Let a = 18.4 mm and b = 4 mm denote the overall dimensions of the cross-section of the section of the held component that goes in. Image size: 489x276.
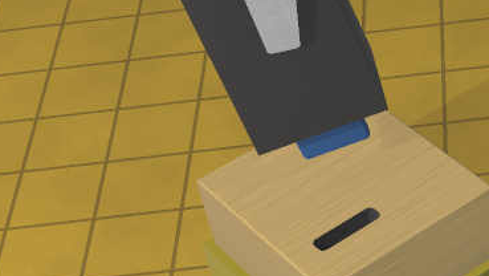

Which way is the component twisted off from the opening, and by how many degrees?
Clockwise, 27°

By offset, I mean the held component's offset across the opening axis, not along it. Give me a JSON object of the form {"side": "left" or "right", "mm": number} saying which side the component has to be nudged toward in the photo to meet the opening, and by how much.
{"side": "left", "mm": 2.5}

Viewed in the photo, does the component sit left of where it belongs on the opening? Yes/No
No

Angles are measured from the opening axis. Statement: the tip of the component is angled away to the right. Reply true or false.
true

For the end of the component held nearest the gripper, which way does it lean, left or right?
left

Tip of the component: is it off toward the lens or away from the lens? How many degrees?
Away from the lens, 7°

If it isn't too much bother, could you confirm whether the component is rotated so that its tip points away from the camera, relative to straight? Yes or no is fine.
Yes

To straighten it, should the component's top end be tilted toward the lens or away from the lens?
Away from the lens, 7 degrees.
